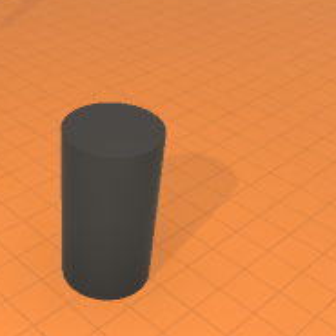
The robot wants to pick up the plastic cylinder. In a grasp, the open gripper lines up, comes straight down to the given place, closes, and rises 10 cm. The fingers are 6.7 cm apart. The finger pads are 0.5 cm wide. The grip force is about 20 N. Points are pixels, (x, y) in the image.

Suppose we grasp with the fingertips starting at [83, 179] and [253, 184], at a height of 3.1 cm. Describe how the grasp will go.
A finger hits the plastic cylinder on the way in.
